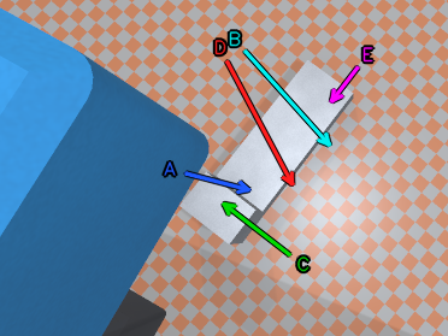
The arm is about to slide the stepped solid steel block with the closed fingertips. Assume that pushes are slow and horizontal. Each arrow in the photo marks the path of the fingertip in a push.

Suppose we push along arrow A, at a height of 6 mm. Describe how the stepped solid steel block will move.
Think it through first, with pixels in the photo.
The push goes from (186, 173) to (248, 189).
In the photo, it goes mostly right.
The center of mass is at (261, 165).
The push's line passes below the center of mass.
Pushing right, below the center of mass, turns it counterclockwise.
Answer: It slides, and turns counterclockwise by about 20° (seen from above).
